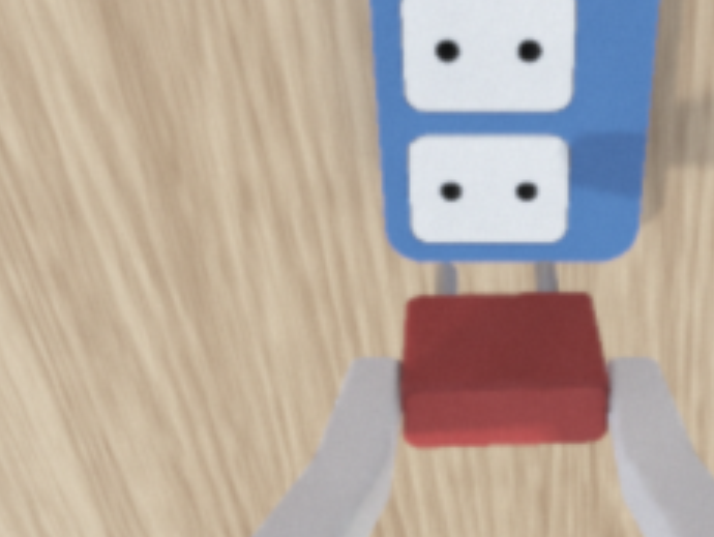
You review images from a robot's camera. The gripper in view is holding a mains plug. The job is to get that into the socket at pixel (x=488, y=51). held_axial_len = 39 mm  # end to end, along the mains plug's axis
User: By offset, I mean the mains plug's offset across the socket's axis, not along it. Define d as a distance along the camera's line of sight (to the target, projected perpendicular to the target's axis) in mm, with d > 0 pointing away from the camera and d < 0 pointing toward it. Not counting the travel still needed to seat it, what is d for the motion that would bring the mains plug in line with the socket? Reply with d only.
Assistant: -20
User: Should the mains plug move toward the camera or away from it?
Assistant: toward
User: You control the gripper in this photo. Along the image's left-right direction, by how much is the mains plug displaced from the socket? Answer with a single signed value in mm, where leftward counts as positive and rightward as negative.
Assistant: -2 mm
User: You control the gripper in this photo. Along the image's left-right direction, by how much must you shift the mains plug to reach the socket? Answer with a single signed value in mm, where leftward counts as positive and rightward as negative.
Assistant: +2 mm
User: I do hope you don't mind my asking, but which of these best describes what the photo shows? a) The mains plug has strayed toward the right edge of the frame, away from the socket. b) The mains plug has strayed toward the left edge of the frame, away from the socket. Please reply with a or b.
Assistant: a
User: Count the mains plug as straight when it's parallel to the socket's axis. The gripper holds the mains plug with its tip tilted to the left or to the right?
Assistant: The tip is tilted to the left.
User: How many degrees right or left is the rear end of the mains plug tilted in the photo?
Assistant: 2° right.
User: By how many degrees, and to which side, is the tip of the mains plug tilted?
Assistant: 2° to the left
